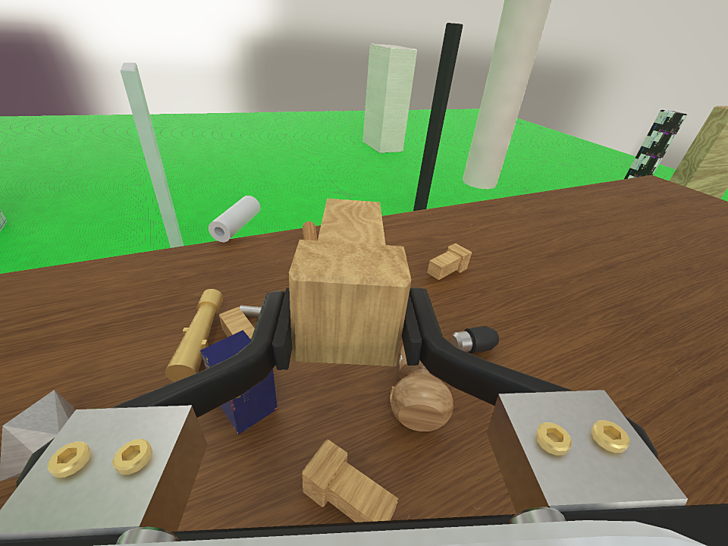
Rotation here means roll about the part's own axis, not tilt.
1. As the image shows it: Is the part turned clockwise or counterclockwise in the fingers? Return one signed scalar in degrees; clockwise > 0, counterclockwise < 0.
+4
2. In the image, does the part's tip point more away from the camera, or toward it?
Away
